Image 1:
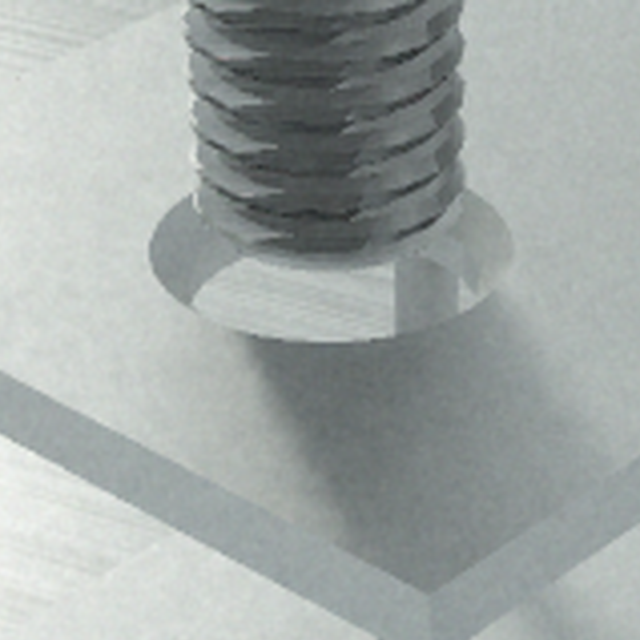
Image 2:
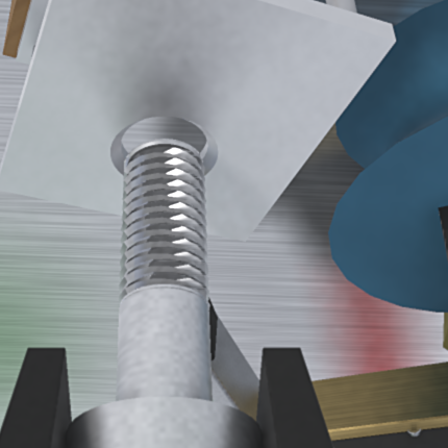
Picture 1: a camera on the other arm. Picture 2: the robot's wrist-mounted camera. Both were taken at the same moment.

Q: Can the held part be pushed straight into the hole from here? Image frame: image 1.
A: Yes. It's lined up and straight, so push it straight in.
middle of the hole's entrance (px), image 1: (331, 246)
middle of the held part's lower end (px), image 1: (330, 207)
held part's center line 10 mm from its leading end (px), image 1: (323, 39)
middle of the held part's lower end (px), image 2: (164, 163)
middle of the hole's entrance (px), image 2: (164, 154)
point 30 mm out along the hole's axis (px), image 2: (164, 282)
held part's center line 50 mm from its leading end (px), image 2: (164, 401)
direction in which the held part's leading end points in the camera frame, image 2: [0.00, -0.81, 0.59]
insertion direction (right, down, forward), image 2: [0.00, -0.80, 0.60]
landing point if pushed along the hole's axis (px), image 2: (164, 154)
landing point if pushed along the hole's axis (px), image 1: (331, 246)
